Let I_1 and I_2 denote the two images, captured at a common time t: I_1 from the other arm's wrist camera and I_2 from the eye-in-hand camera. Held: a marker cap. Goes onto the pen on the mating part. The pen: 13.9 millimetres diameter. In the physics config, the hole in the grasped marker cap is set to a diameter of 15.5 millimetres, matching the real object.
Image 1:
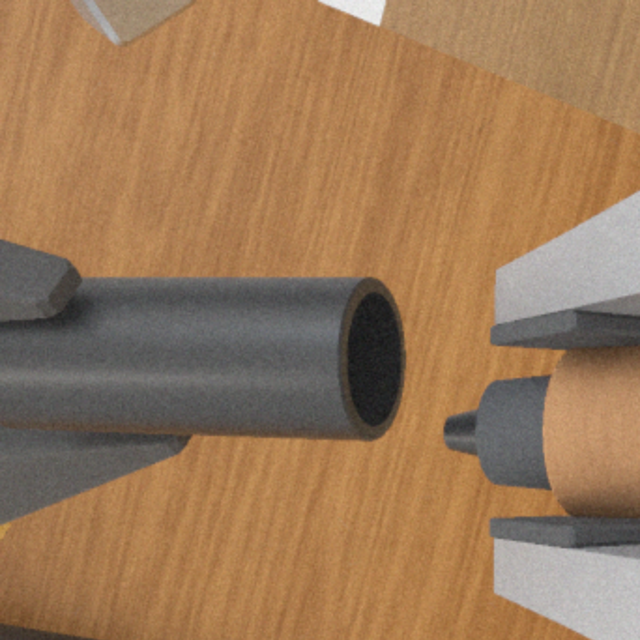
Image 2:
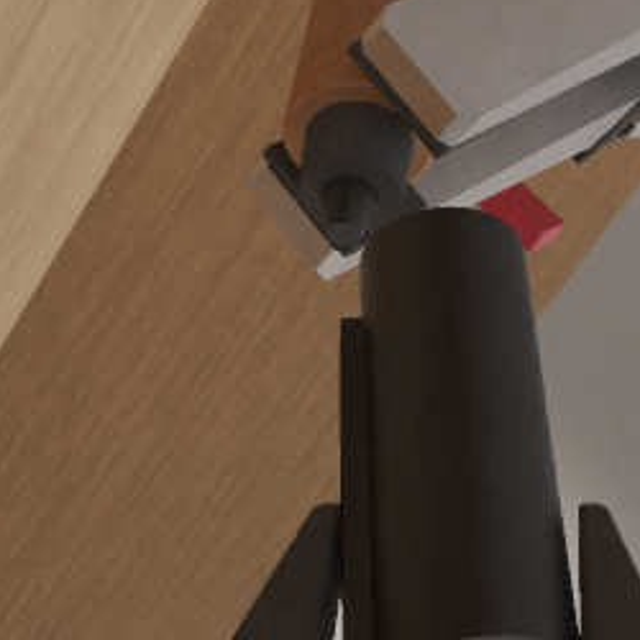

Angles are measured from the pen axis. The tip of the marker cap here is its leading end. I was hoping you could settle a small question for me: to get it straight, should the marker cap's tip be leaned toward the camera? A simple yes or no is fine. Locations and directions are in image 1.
Yes
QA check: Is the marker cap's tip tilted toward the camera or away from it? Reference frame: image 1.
The tip is tilted 8° away from the camera.
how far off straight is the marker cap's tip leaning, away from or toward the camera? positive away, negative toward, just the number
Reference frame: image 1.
+8°
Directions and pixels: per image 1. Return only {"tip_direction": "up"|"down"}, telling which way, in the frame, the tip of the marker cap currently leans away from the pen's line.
{"tip_direction": "down"}
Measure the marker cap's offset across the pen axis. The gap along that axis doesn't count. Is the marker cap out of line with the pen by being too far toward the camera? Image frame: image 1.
Yes
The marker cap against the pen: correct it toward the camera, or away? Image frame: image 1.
away
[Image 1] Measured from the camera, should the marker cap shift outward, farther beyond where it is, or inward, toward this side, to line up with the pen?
Outward
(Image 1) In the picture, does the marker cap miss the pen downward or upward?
It misses upward in the picture.
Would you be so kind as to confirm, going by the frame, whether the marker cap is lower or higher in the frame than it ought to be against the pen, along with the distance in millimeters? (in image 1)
Higher, 8.8 mm
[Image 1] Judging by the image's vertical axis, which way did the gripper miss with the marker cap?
Up
